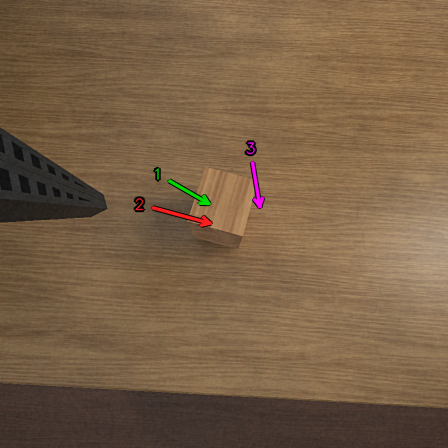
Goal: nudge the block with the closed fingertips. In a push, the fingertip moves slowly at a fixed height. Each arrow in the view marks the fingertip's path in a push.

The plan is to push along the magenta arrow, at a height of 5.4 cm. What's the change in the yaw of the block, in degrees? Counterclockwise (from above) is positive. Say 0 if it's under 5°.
-41
